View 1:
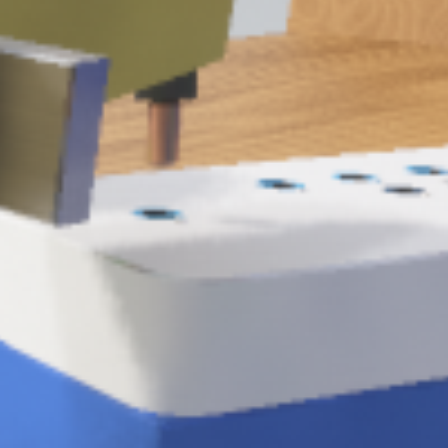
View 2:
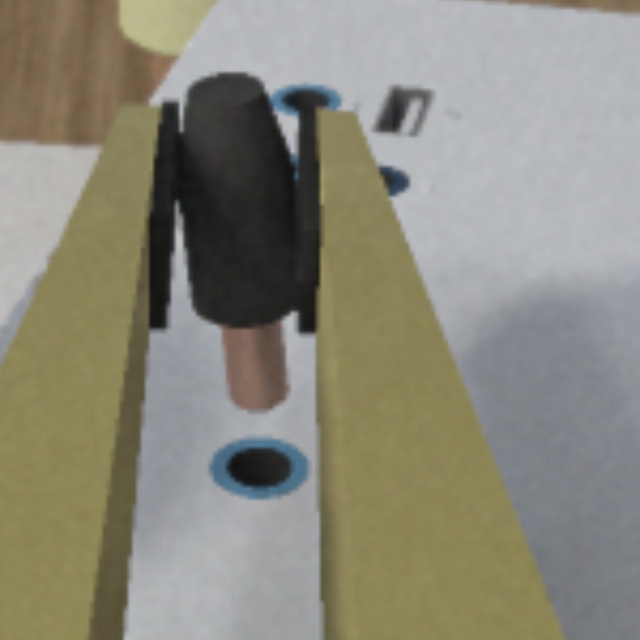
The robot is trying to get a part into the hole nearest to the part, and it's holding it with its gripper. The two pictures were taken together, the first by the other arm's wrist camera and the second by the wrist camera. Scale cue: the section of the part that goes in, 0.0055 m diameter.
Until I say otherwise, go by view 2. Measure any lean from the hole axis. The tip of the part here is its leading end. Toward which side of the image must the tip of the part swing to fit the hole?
Left
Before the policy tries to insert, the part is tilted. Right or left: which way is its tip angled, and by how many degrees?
Right, 5 degrees
